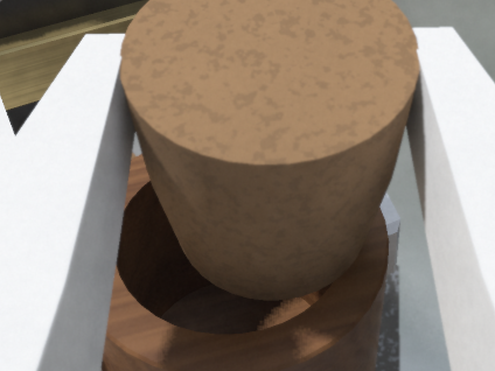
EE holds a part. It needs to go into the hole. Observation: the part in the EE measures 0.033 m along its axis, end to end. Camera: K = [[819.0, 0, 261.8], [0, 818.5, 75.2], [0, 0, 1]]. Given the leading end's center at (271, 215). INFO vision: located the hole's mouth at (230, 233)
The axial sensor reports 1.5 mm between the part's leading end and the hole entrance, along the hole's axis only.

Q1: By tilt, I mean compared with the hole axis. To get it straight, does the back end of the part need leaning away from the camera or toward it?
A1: Away from the camera

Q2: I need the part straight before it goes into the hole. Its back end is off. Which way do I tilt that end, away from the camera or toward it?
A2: Away from the camera.

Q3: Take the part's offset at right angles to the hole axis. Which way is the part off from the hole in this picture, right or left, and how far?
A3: Right, 6.0 mm

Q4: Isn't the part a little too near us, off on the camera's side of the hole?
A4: No

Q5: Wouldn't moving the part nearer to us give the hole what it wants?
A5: Yes

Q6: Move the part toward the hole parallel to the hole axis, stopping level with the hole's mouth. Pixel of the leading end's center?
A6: (271, 222)

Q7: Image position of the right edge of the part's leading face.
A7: (366, 210)

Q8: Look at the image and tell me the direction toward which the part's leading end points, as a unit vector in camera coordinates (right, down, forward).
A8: [0.02, 0.71, 0.70]

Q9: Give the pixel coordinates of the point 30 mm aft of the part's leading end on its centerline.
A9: (269, 65)

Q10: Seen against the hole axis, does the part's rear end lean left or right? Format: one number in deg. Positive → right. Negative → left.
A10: 0

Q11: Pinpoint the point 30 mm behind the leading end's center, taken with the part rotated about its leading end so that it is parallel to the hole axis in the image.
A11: (268, 48)

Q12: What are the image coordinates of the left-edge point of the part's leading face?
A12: (176, 219)
